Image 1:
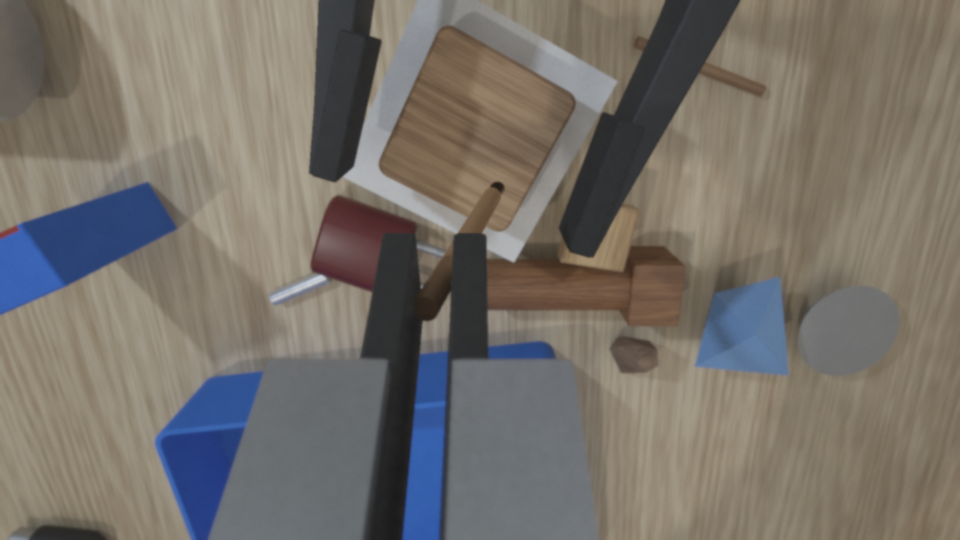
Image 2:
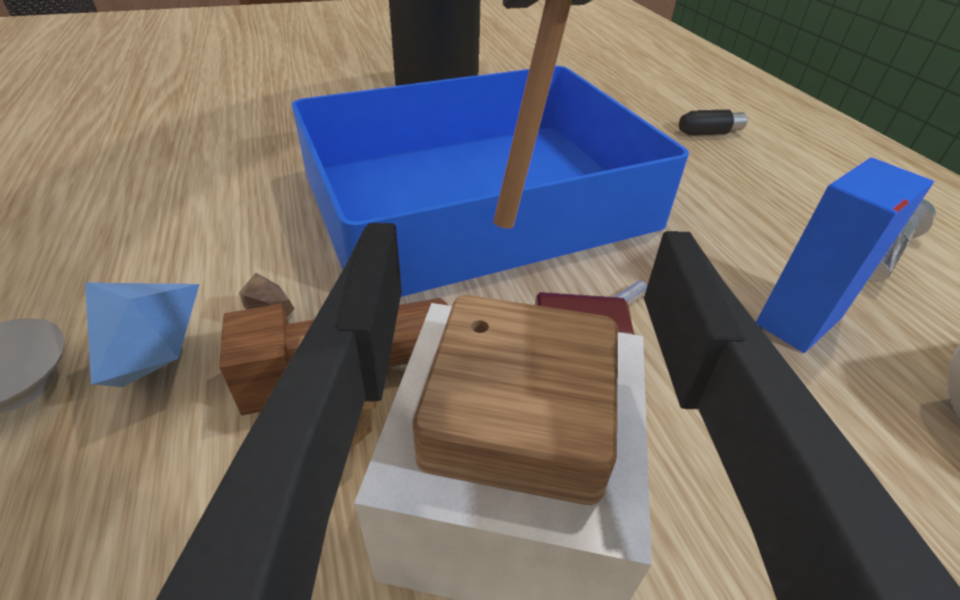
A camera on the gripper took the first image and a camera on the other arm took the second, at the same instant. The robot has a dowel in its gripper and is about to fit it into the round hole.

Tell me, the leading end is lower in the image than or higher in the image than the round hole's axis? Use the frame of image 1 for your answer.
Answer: higher

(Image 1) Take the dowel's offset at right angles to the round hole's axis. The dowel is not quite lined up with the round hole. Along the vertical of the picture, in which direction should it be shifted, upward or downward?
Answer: Downward

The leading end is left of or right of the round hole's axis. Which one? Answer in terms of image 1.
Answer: left

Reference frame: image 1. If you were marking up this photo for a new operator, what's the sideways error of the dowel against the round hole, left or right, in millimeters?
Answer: Left, 3 mm

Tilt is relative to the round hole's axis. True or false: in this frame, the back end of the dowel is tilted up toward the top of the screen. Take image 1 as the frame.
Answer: False

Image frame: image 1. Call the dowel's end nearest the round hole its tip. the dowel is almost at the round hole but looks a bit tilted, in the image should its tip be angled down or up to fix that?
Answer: its tip should be angled down.
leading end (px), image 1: (492, 196)
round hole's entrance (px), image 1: (497, 188)
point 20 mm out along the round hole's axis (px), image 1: (499, 201)
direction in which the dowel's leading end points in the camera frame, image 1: [0.22, -0.45, 0.87]
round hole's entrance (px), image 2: (479, 326)
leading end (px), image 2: (503, 223)
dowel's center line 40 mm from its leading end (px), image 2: (549, 37)
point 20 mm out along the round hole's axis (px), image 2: (482, 272)
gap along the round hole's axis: 39 mm
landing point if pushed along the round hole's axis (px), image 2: (495, 338)
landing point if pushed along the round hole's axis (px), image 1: (489, 171)

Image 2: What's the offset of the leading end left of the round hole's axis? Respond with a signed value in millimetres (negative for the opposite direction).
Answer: -5

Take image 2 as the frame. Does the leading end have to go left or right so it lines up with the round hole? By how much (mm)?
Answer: left, 5 mm
